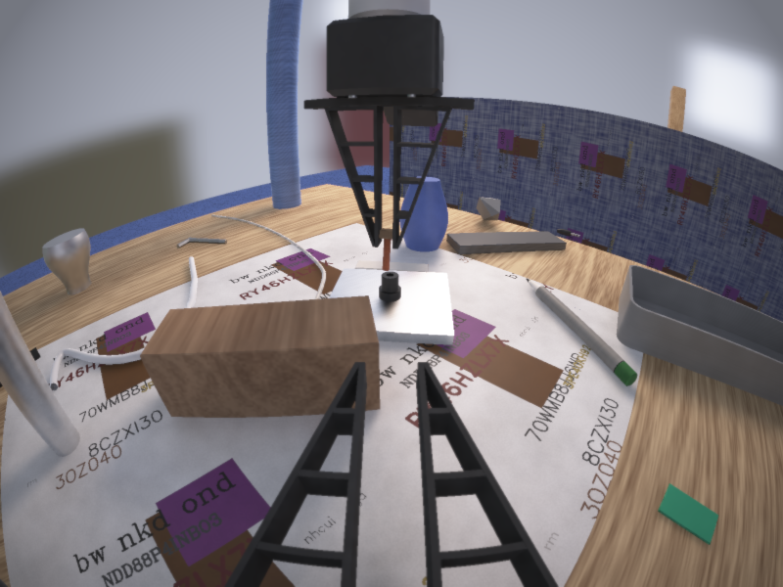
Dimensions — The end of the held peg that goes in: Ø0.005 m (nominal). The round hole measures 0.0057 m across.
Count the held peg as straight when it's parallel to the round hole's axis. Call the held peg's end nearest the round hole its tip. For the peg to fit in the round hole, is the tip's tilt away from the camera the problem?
No
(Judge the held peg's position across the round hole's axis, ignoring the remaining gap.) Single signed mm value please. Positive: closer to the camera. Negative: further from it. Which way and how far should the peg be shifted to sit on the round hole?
-7.9
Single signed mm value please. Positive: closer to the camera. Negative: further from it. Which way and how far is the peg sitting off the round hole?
7.9
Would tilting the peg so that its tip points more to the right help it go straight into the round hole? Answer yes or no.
yes
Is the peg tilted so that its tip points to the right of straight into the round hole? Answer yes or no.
no
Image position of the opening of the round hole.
[390, 274]
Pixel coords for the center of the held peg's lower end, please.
[385, 270]
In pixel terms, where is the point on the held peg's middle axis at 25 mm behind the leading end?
[387, 235]
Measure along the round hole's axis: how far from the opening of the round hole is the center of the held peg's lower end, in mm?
7.6 mm
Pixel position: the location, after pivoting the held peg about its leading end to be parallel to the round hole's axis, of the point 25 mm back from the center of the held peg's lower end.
[385, 236]
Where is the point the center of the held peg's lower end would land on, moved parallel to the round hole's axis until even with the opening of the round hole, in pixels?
[385, 279]
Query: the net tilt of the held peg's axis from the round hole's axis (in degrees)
11°
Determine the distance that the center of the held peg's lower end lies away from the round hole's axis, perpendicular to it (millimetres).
8.5 mm
